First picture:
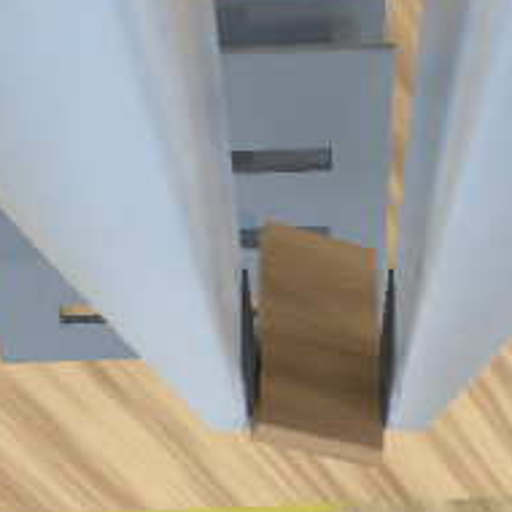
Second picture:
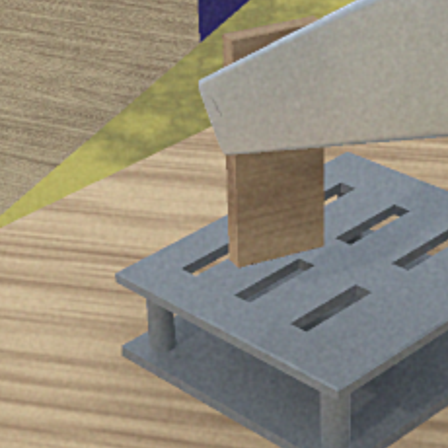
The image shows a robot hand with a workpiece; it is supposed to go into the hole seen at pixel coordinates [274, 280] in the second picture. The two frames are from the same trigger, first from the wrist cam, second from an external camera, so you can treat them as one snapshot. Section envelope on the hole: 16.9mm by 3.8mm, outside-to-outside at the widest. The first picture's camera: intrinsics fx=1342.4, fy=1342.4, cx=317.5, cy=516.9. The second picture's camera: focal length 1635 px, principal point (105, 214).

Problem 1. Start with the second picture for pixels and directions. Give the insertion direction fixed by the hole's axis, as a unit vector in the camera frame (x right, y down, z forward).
[0.07, 0.87, 0.49]
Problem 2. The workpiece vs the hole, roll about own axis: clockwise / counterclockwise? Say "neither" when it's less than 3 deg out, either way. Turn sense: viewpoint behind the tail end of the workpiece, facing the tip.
clockwise
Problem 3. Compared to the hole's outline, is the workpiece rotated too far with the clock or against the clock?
with
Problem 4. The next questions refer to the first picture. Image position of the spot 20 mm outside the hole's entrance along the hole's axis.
(280, 320)
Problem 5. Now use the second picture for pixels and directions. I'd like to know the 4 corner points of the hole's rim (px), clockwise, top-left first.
(233, 295), (299, 258), (314, 265), (249, 303)
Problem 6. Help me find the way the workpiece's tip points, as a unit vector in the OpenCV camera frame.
[0.06, 0.90, 0.43]
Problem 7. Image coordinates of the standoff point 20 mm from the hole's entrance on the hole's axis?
(272, 181)
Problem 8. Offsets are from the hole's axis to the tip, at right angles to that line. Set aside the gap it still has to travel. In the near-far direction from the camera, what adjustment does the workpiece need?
Move it farther from the camera.
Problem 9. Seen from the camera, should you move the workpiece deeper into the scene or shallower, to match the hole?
Deeper
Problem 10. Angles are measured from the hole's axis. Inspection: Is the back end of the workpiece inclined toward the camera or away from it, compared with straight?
The back end is inclined 4° away from the camera.
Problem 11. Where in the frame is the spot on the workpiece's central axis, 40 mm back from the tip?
(273, 30)
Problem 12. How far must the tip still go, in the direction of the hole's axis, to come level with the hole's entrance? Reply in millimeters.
10.8 mm
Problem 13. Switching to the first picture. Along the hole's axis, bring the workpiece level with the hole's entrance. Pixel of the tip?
(314, 200)
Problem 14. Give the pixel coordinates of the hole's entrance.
(275, 238)
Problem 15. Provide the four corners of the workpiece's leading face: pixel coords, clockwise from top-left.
(266, 219), (375, 248), (367, 266), (259, 237)
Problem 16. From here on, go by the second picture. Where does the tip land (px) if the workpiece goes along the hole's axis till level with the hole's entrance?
(278, 307)
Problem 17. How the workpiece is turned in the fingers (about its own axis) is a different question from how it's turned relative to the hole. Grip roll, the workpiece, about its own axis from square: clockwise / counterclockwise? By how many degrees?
clockwise, 18 deg
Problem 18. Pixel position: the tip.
(277, 253)
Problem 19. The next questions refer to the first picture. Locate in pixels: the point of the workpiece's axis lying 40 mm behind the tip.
(318, 443)
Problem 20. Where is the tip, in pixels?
(318, 243)
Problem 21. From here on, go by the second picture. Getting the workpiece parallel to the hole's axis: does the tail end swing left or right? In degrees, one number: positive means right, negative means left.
-1
